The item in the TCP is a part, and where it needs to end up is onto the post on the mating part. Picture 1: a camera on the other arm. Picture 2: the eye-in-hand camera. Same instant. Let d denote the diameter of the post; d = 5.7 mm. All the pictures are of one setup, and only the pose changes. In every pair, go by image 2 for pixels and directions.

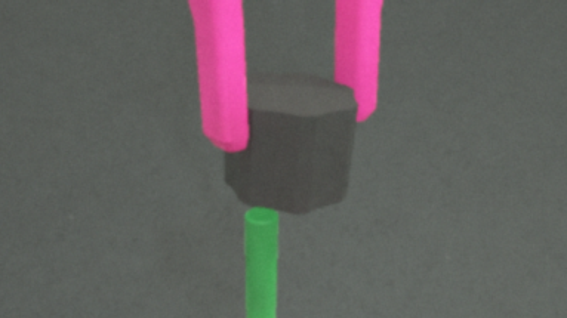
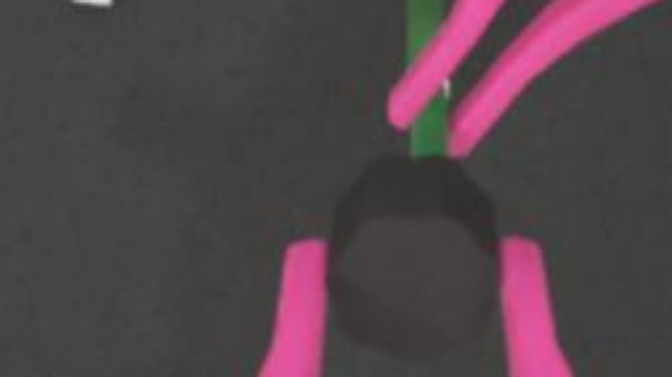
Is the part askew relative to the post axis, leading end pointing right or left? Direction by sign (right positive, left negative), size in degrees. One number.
1

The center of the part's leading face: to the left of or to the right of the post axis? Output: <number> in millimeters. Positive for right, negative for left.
-2.3

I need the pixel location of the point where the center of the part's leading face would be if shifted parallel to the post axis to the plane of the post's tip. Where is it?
[414, 194]

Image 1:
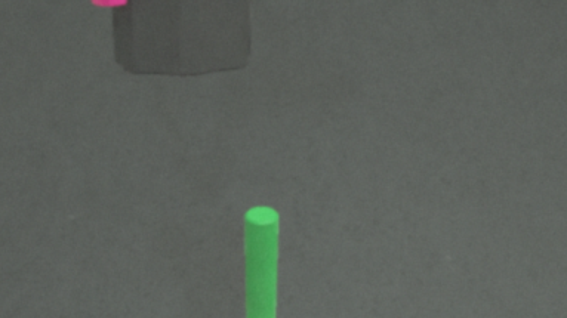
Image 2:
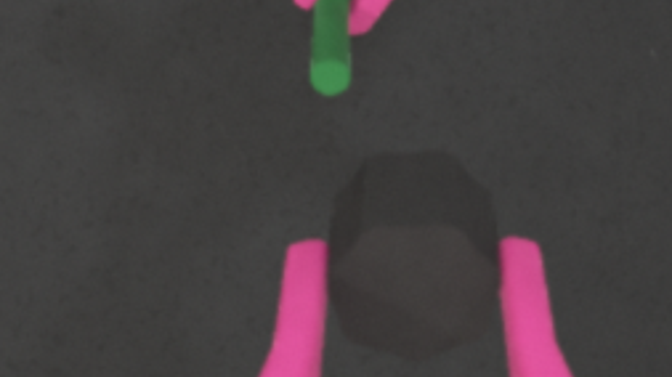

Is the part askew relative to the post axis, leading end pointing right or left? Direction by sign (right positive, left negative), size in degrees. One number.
3

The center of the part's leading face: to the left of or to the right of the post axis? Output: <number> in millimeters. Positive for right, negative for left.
9.9

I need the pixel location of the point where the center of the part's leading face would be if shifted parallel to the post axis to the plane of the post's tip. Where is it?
[401, 110]

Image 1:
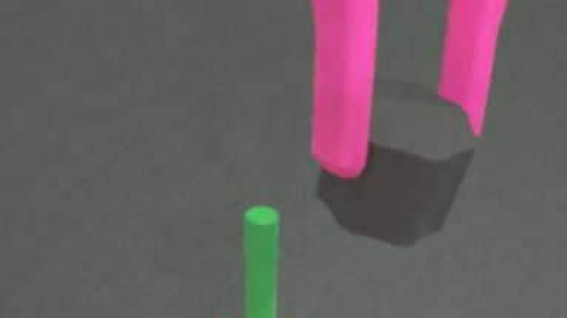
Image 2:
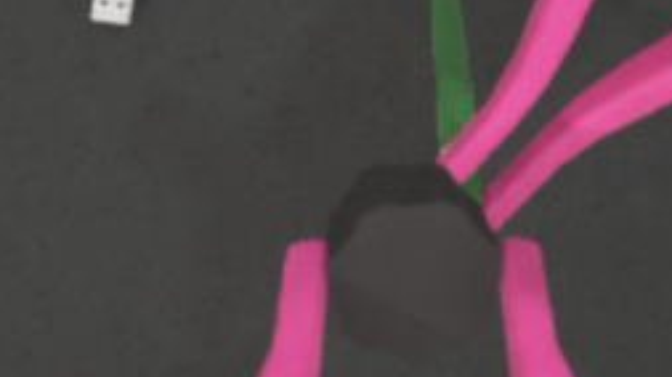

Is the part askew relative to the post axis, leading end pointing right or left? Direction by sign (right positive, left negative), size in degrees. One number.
-4

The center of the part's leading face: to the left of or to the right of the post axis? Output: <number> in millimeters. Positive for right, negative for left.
-8.3

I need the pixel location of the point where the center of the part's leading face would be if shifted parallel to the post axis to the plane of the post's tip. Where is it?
[406, 198]

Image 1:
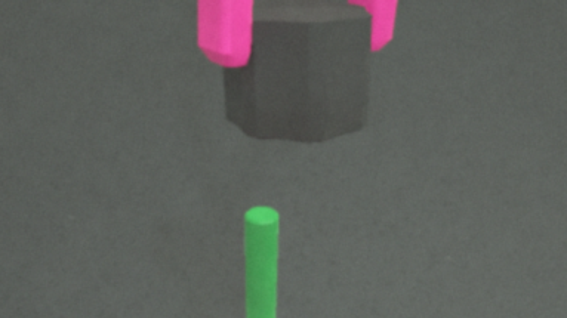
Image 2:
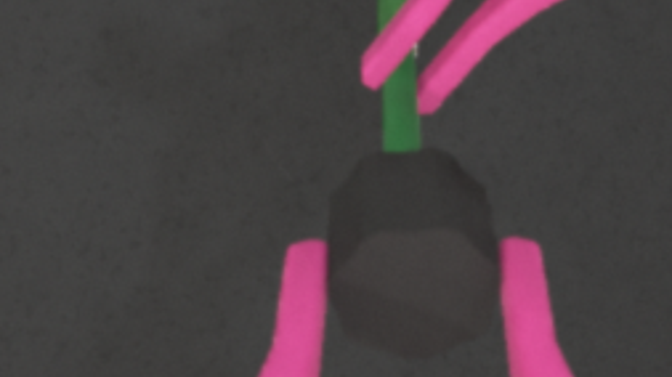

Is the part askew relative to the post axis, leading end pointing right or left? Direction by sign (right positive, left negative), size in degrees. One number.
-2

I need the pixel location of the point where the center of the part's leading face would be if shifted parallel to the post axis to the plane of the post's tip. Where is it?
[403, 127]
